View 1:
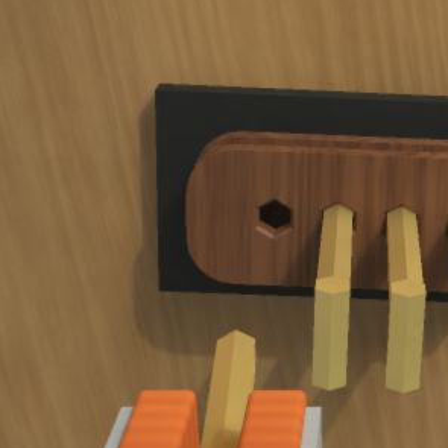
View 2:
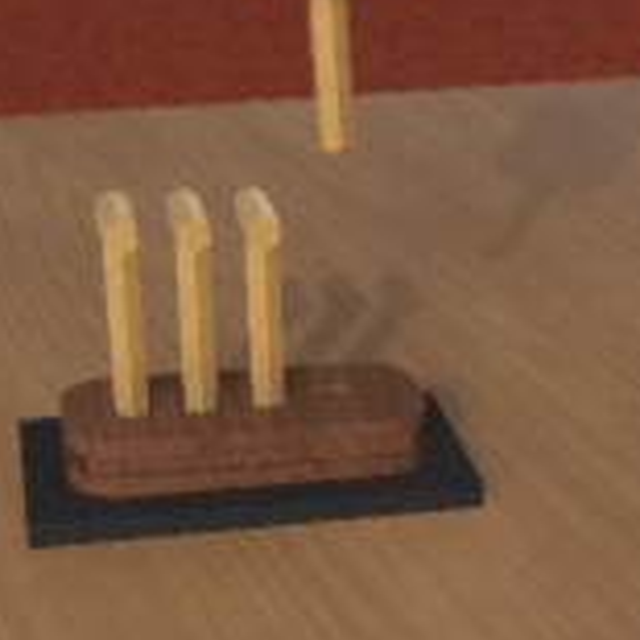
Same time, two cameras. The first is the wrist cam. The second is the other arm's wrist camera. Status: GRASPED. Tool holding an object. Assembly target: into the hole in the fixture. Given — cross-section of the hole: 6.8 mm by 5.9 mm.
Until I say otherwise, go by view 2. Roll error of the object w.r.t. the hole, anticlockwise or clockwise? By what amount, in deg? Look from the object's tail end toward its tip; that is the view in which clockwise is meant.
anticlockwise, 3 deg
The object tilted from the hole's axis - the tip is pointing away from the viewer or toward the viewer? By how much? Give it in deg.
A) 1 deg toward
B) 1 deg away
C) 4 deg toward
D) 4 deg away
D
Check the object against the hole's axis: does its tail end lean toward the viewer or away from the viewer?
toward
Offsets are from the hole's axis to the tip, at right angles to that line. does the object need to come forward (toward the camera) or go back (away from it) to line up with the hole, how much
forward, 1 mm
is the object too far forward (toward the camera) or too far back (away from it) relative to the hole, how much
too far back, 1 mm
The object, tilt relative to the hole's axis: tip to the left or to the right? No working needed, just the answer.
right
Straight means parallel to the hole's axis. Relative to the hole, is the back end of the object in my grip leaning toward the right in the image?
No
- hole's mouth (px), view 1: (274, 219)
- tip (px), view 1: (236, 348)
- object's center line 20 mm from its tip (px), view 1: (228, 422)
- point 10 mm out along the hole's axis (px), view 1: (269, 242)
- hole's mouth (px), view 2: (332, 393)
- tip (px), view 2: (337, 147)
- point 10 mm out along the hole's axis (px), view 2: (331, 342)
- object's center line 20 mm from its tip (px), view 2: (328, 28)
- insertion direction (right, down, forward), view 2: [-0.09, 0.87, 0.48]
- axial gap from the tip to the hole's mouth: 45 mm
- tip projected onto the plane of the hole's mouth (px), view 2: (340, 391)
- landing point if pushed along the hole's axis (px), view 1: (266, 221)
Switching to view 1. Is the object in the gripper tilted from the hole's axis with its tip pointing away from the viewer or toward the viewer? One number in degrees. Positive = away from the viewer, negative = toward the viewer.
4
